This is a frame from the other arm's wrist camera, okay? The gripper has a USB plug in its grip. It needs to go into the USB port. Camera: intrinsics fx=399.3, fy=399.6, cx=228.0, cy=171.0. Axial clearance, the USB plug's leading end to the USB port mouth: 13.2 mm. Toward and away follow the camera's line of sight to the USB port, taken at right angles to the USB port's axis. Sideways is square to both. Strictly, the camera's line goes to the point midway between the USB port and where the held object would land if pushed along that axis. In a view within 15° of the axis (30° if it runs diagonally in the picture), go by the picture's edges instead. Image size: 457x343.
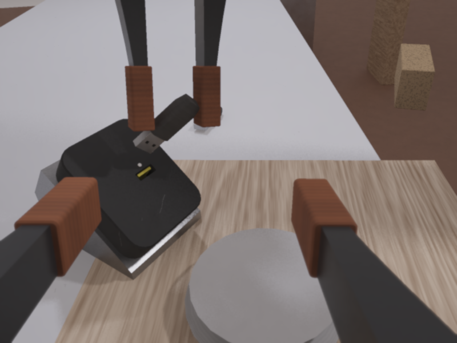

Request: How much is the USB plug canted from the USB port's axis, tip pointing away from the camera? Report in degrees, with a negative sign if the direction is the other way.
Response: -31
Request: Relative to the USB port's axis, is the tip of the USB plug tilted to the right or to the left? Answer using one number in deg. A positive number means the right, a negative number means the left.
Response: -13
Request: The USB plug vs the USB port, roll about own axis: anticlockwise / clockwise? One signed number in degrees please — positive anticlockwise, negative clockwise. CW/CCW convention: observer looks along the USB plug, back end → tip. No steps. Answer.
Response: -32
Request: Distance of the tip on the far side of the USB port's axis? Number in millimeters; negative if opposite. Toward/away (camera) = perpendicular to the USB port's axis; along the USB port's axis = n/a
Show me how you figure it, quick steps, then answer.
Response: Tip at [141, 147], USB port at [145, 172]
Gap along the axis ≈ 13.2 mm
Pushed straight in, it lands at [134, 159]
Its miss has a component of 4.5 px further from the camera
Scale that way ≈ 1.49 px/mm
Offset = 4.5 / 1.49 = 3.0 mm
=> 3.0
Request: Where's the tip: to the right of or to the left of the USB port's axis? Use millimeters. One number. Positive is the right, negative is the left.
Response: -9.1
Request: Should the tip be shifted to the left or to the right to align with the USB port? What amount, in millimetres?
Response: 9.1 mm right
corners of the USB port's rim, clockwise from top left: [134, 174], [150, 163], [156, 170], [140, 181]
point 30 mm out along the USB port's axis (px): [165, 145]
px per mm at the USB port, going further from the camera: 1.5
